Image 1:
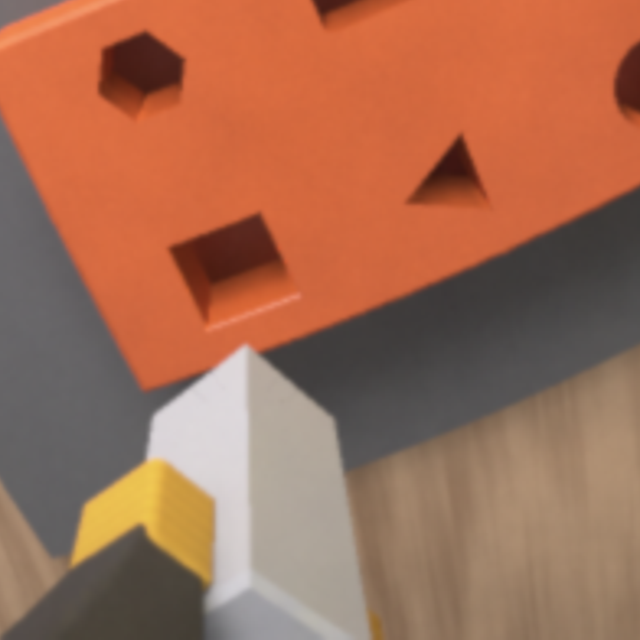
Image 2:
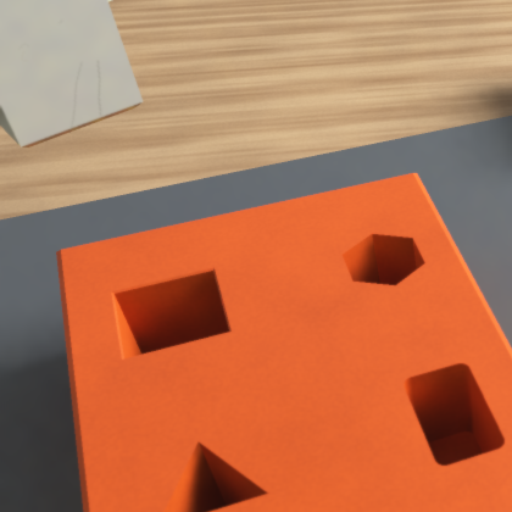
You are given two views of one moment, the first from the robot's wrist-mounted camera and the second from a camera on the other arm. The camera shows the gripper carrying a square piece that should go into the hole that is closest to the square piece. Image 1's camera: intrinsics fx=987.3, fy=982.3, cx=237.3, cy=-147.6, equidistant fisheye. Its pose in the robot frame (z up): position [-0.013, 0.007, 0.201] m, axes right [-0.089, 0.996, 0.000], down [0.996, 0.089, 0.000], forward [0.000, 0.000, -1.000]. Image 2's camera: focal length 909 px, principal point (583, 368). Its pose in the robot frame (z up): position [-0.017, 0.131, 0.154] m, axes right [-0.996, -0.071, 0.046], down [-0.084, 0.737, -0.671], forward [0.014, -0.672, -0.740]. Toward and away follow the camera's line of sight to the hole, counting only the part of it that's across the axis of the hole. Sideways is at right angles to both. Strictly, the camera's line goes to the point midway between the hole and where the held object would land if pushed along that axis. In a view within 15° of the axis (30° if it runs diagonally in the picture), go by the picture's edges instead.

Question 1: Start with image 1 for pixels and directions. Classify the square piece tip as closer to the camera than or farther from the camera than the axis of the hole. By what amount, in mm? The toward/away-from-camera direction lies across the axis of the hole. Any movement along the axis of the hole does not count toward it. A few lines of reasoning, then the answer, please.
Image 1: leading end at (243, 414), hole at (234, 272)
Image 2: leading end at (59, 104), hole at (170, 311)
Let g be the gap along the axis, d the offset away from image 1's camera, and s the offset to the right in image 1
s ≈ 1.5 mm
In image 1 it looks 21.5 mm out along the axis: 0.41 g + 0.91 d - 0.01 s = 21.5
In image 2 it looks 34.2 mm out along the axis: 0.76 g + 0.32 d - 0.57 s = 34.2
Solving: g = 44.6 mm, d = 3.5 mm
Final answer: 3.5 mm farther
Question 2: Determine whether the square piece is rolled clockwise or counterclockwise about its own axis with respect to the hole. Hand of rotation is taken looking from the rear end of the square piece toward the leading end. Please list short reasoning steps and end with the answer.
Across its leading end, its midline runs from (203, 444) to (284, 383)
Matched to the hole, that would run from (193, 431) to (294, 396)
So it's rolled about 20° counterclockwise
Final answer: Counterclockwise
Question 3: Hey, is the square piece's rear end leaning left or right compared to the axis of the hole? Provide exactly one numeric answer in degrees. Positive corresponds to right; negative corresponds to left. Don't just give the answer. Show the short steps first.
Leading end at (243, 414)
30 mm back along its center line: (244, 543)
If it were straight, that would be at (244, 543)
The difference has a component of 0.0 px left
At about 8.59 px/mm, that's 0.0 / 8.59 = 0.0 mm
Its rear end leans asin(0.0 / 30) = 0° that way
Final answer: 0
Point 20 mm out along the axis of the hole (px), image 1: (233, 320)
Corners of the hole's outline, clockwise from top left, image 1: (167, 248), (260, 213), (299, 294), (208, 328)
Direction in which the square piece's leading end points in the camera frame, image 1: [0.00, 0.00, 1.00]
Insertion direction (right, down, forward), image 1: [0.00, 0.00, 1.00]
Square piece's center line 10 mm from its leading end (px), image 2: (33, 42)
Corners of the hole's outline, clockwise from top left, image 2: (113, 292), (212, 269), (229, 330), (123, 357)
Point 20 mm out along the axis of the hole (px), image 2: (136, 228)
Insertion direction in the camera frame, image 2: [-0.05, 0.67, 0.74]
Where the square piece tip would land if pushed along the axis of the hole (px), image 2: (150, 316)
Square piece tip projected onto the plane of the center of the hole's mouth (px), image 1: (242, 287)
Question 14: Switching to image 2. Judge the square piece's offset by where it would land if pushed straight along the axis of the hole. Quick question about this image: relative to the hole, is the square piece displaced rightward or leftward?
It's displaced leftward.
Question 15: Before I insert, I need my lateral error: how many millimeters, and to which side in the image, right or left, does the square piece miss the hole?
3.5 mm, left
